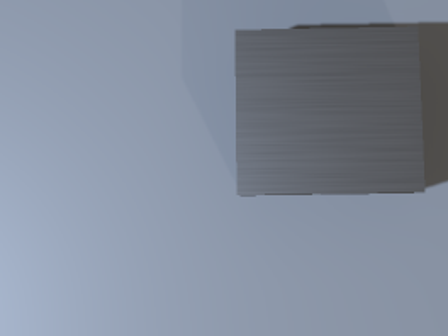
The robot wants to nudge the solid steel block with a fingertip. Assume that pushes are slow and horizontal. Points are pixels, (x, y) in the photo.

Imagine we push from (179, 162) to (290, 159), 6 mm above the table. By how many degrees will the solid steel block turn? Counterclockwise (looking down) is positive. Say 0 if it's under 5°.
15

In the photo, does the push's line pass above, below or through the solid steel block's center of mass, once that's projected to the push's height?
Below it
